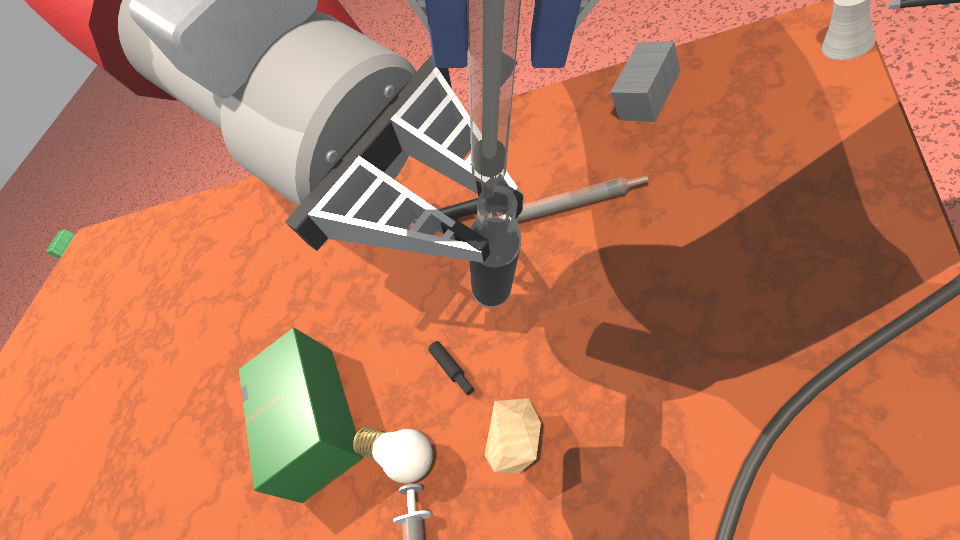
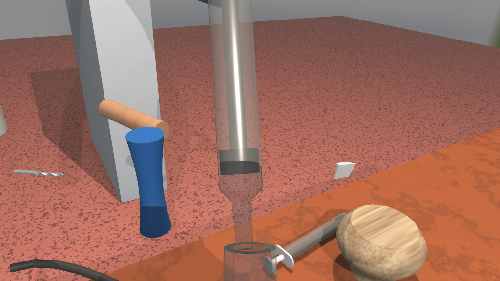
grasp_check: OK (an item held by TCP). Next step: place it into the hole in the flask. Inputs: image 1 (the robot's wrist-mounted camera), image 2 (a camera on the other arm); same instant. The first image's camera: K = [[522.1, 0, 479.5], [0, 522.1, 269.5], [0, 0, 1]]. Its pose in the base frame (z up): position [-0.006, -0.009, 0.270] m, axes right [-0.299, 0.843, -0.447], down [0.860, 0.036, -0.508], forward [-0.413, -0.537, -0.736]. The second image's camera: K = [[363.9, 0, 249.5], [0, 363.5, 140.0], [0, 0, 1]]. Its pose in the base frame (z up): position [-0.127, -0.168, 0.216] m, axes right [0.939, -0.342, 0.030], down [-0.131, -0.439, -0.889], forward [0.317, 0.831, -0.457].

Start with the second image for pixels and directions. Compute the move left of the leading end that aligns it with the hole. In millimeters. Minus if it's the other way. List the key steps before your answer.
Leading end at (244, 250), hole at (250, 247)
Gap along the axis ≈ 0.3 mm
Pushed straight in, it lands at (244, 251)
Its miss has a component of 5.1 px left
Scale that way ≈ 3.93 px/mm
Offset = 5.1 / 3.93 = 1.3 mm
Answer: -1.3
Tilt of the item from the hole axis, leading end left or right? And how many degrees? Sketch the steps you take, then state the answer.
Leading end at (244, 250)
50 mm back along its center line: (232, 51)
If it were straight, that would be at (245, 53)
The difference has a component of 12.1 px left
At about 3.91 px/mm, that's 12.1 / 3.91 = 3.1 mm
Its back end leans asin(3.1 / 50) = 4° that way, so its leading end points right
Answer: 4° right
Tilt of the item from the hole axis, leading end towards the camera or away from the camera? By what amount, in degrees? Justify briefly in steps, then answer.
Leading end at (244, 250)
50 mm back along its center line: (232, 51)
If it were straight, that would be at (245, 53)
The difference has a component of 2.4 px towards the camera
At about 1.25 px/mm, that's 2.4 / 1.25 = 1.9 mm
Its back end leans asin(1.9 / 50) = 2° that way, so its leading end points away from the camera
Answer: 2° away
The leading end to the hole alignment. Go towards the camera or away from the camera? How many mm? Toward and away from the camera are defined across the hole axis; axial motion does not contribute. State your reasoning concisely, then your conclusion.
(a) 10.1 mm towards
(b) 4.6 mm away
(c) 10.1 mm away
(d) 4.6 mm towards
The second image: leading end at (244, 250), hole at (250, 247)
The first image: leading end at (488, 193), hole at (497, 203)
Let g be the gap along the axis, d the offset away from the second image's camera, and s the offset to the right in the second image
s ≈ -1.3 mm
In the second image it looks -0.7 mm out along the axis: 0.98 g + 0.21 d = -0.7
In the first image it looks -3.3 mm across the axis (right is positive): 0.86 d - 0.52 s = -3.3
Solving: g = 0.3 mm, d = -4.6 mm
Answer: b
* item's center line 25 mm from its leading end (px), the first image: (489, 152)
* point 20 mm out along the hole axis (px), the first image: (498, 177)
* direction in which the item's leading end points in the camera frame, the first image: [0.00, 0.35, 0.94]
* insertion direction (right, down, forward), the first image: [0.00, 0.28, 0.96]
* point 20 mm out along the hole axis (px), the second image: (250, 170)
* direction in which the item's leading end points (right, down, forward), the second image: [0.06, 1.00, -0.04]
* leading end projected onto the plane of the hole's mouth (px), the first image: (488, 193)
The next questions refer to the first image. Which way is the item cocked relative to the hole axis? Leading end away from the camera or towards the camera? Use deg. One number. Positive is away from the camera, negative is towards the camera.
-4
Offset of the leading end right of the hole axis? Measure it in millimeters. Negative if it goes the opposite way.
-3.3
